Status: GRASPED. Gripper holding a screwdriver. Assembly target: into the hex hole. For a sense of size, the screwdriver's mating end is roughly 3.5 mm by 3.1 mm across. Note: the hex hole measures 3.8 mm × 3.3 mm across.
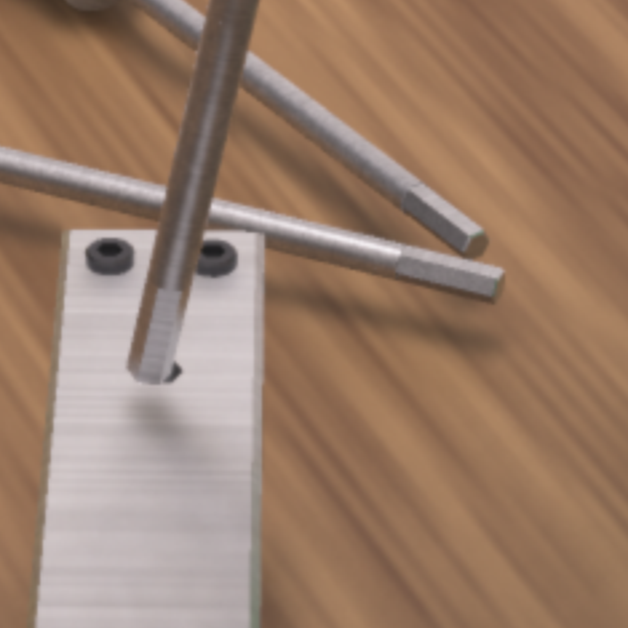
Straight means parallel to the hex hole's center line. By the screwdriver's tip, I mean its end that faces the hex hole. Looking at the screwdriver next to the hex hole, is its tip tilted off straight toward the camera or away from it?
Its tip is tilted off away from the camera.
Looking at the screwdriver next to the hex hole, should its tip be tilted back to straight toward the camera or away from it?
Its tip should be tilted back toward the camera.
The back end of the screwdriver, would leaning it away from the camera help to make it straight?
Yes
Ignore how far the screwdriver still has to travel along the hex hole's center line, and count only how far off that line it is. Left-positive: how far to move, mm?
-0.9 mm
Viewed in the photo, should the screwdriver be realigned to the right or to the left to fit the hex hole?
Right
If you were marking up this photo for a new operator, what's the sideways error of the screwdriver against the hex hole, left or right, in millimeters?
Left, 0.9 mm
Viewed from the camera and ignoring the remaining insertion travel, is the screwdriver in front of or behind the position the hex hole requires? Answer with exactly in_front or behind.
in_front
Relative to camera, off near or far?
Near
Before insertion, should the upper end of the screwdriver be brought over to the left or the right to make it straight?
left
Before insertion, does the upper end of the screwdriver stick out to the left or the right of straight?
right
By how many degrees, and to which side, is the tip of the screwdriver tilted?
11° to the left
